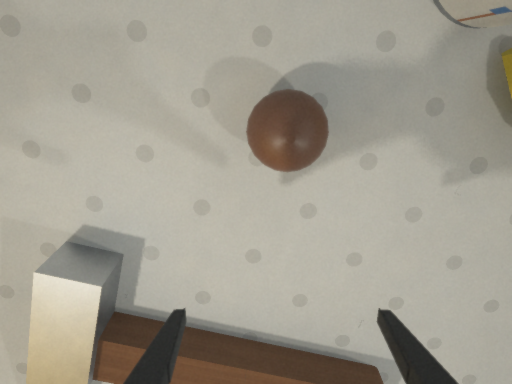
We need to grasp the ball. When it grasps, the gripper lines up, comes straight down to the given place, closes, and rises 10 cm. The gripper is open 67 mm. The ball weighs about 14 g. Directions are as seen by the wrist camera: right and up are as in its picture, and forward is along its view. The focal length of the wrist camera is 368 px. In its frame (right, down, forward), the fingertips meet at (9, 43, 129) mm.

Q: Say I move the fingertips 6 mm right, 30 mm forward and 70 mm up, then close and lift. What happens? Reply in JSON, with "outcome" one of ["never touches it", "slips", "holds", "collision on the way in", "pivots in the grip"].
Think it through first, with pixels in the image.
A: Open fingertips: (213, 129) and (368, 130)
Their height above the table: 20 mm
Way in: clear.
The fingers overlap it by 16 mm from their tips.
Width at the pads: 35 mm
Once gripped, the pads press on it about 10° from head-on.
Weight: about 14 g
Center of mass: (287, 131), 1 mm horizontally from the middle of where it's gripped
The pads can hold that.
Answer: {"outcome": "holds"}
